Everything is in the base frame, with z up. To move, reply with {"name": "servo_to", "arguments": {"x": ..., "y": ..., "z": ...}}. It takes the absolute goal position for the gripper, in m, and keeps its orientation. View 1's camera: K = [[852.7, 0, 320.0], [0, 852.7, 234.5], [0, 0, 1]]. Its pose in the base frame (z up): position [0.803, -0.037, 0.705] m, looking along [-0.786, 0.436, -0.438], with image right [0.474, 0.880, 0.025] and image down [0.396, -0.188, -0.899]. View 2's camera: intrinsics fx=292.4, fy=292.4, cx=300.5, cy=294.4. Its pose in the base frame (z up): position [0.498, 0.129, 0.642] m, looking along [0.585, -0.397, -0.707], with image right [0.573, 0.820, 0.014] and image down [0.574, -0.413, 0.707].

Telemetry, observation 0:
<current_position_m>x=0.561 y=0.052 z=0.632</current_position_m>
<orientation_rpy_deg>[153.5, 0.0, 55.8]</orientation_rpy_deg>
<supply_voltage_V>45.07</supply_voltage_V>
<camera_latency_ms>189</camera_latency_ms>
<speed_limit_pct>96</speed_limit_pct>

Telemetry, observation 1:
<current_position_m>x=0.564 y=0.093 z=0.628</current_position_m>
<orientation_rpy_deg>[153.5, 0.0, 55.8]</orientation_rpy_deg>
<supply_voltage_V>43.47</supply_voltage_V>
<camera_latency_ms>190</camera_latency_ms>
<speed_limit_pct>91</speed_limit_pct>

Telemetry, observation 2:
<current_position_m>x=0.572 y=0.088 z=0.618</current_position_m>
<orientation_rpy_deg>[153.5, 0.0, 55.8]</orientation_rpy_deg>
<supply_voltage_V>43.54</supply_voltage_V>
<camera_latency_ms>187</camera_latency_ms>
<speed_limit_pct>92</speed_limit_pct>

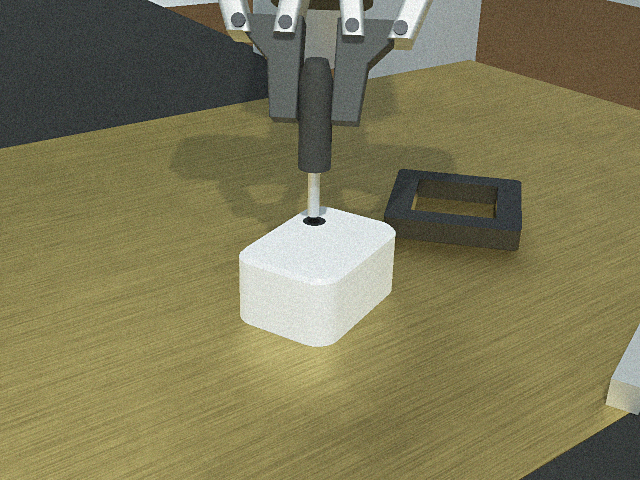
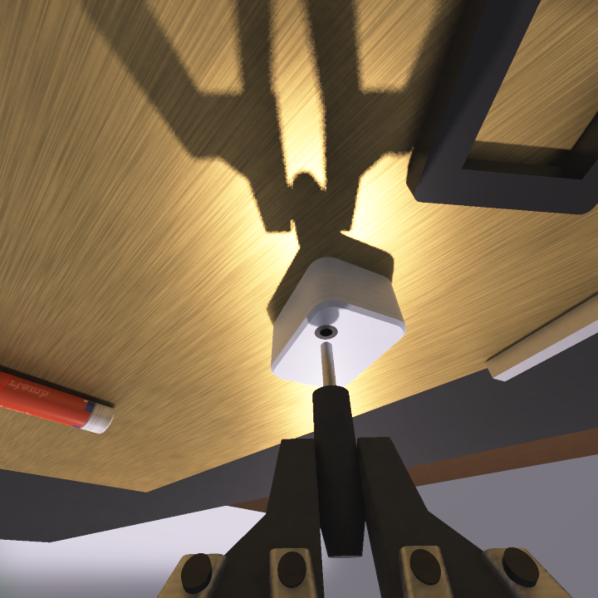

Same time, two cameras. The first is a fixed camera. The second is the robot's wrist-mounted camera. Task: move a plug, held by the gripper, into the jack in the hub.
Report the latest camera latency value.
187 ms
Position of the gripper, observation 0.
x=0.561 y=0.052 z=0.632
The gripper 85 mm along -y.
{"name": "servo_to", "arguments": {"x": 0.572, "y": 0.003, "z": 0.618}}
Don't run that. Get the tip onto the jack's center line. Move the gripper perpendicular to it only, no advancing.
{"name": "servo_to", "arguments": {"x": 0.570, "y": 0.090, "z": 0.618}}
